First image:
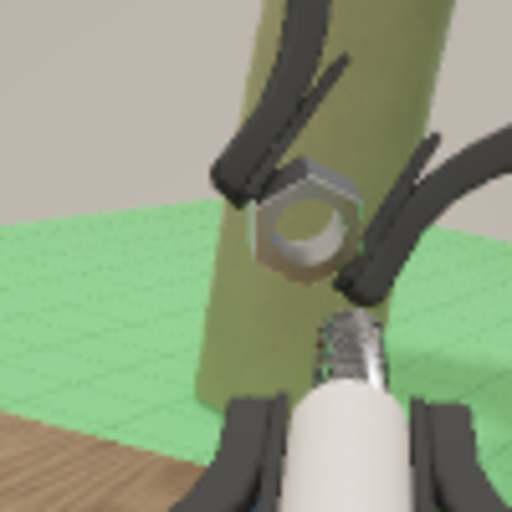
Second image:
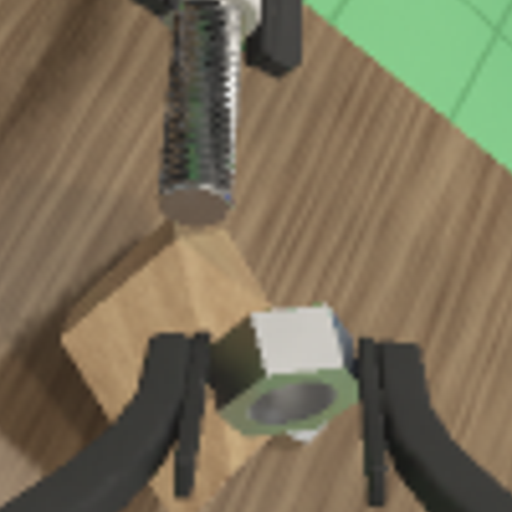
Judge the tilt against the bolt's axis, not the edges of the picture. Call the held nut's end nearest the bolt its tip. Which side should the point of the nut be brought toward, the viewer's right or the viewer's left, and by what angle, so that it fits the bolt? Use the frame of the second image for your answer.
The viewer's right, 14°
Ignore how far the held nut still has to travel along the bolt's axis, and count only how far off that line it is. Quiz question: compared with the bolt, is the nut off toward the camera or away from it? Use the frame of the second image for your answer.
Toward it
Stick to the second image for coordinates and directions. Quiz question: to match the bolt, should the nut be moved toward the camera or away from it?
Away from it
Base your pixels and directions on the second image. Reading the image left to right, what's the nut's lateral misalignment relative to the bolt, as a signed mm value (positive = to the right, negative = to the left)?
+11 mm
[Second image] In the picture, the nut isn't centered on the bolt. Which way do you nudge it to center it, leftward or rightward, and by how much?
Leftward, 11 mm
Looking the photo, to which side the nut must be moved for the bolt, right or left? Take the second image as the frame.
Left
